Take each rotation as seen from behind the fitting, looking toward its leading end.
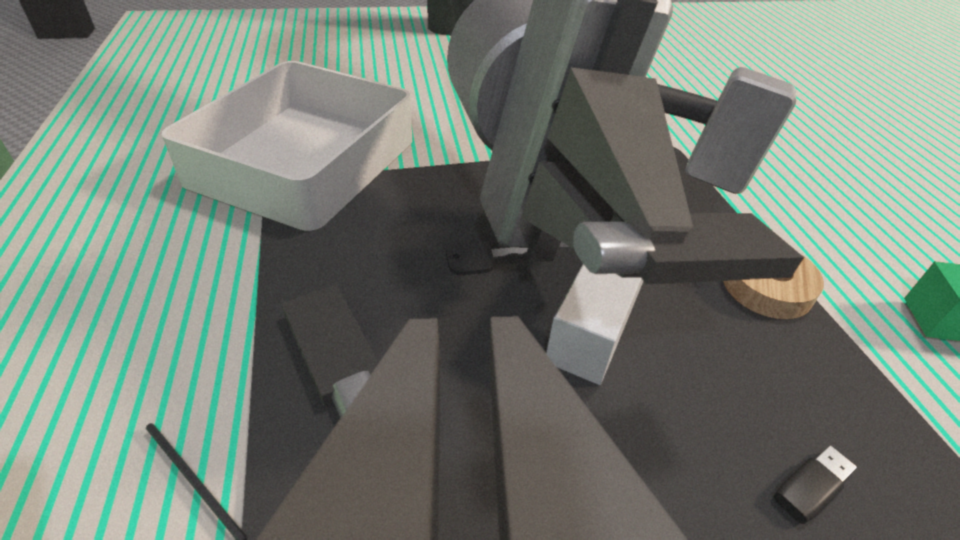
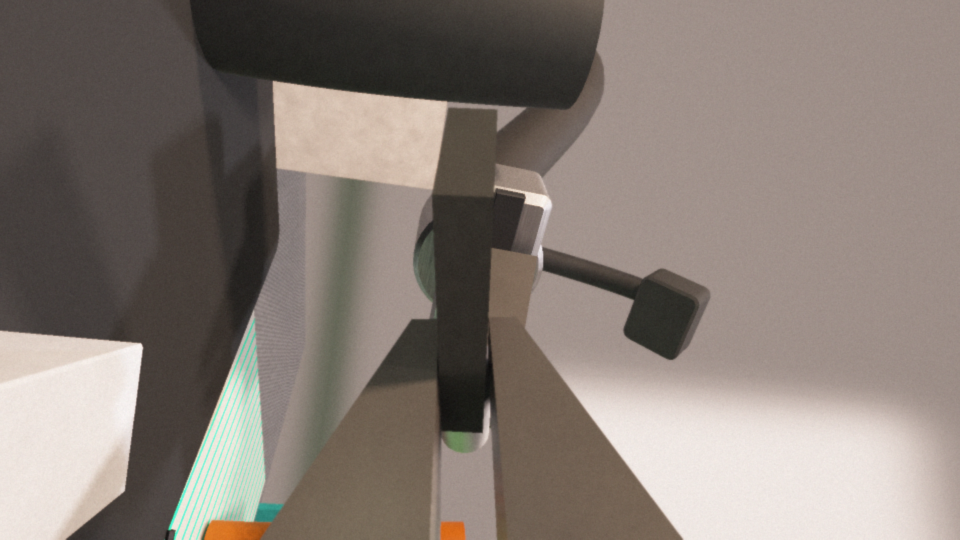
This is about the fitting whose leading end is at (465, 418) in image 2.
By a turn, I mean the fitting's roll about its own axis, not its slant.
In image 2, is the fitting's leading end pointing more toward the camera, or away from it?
away
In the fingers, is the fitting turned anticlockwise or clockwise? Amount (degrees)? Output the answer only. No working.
5 degrees clockwise
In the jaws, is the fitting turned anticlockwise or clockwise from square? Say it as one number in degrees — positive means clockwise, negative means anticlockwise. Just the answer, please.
5
